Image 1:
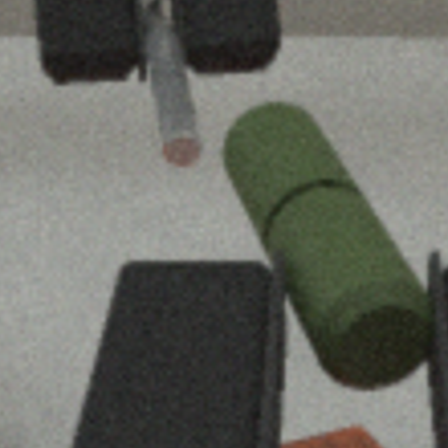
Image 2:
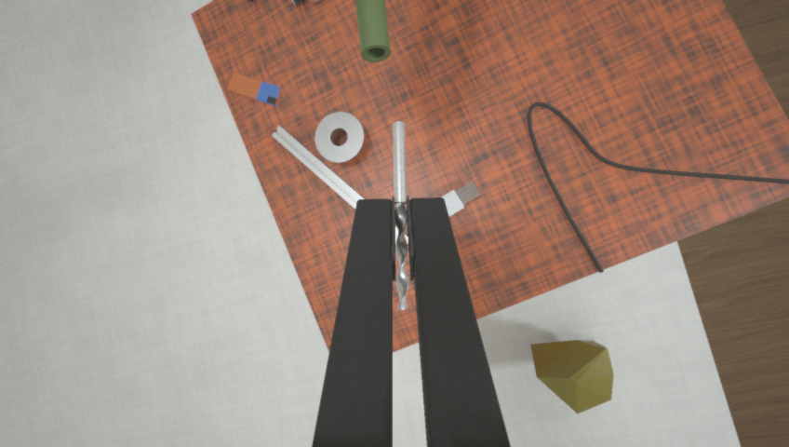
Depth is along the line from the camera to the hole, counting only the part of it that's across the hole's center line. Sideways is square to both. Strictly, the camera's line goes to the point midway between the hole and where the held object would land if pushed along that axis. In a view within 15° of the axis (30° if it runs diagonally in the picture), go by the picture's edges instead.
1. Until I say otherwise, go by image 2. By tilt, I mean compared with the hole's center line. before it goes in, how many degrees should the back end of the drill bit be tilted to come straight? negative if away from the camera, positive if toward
-3°
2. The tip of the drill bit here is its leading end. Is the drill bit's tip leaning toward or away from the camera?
It's leaning away from the camera.
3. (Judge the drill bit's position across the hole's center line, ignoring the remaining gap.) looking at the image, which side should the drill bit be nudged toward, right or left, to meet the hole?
left
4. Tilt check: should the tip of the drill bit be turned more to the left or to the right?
left
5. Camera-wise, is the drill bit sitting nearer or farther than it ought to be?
farther
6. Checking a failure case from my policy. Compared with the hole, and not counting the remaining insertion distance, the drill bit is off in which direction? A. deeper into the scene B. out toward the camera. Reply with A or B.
A
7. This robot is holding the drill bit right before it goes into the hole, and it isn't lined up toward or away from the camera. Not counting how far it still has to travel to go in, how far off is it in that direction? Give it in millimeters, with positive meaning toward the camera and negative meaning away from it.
-8.9 mm
